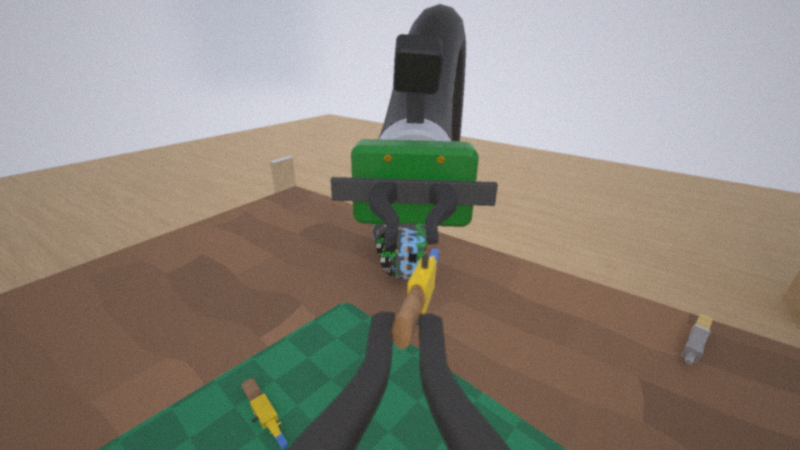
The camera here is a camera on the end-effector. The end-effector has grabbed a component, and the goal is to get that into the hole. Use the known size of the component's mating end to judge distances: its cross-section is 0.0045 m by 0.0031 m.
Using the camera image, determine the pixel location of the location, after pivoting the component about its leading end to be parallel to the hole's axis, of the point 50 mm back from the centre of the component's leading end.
(443, 332)
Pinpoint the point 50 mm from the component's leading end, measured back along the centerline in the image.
(414, 304)
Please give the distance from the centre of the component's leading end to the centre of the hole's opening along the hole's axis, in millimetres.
2 mm
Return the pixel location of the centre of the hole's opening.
(412, 258)
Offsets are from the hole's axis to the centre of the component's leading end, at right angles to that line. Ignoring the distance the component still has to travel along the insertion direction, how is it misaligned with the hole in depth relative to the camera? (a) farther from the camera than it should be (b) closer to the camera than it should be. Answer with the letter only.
b
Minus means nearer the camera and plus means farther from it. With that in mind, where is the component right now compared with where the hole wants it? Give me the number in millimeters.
-3 mm
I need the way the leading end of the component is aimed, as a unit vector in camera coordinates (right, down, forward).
[0.23, -0.24, 0.94]
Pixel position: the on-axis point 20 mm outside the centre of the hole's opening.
(412, 283)
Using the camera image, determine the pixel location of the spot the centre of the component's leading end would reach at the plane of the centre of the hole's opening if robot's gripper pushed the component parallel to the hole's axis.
(435, 251)
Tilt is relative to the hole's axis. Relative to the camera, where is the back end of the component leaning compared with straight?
Toward the camera
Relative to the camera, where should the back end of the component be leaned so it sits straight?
Away from the camera
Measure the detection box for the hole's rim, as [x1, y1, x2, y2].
[408, 253, 417, 263]
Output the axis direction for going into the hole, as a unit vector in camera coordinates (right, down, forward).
[0.04, -0.42, 0.90]
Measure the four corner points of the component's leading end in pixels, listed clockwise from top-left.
(432, 248), (439, 249), (438, 258), (431, 258)
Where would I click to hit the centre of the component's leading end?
(435, 253)
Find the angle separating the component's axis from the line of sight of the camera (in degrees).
20.2°
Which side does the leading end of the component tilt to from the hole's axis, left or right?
Right
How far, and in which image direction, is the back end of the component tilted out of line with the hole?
10.3° to the left
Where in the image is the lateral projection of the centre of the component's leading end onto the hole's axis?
(412, 259)
